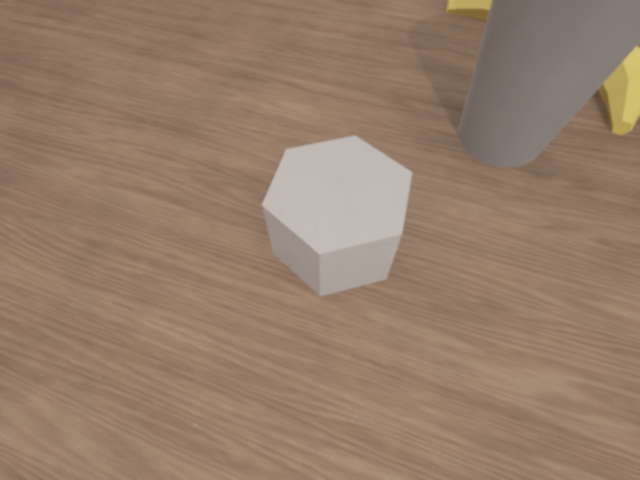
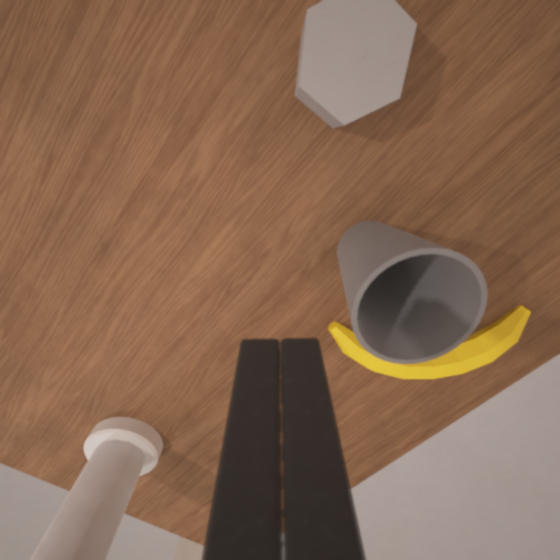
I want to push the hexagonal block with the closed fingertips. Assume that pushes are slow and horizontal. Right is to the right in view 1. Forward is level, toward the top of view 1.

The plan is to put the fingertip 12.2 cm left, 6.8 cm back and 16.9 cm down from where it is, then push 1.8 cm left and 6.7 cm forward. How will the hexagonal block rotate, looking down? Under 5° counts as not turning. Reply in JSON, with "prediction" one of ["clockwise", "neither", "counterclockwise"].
{"prediction": "clockwise"}
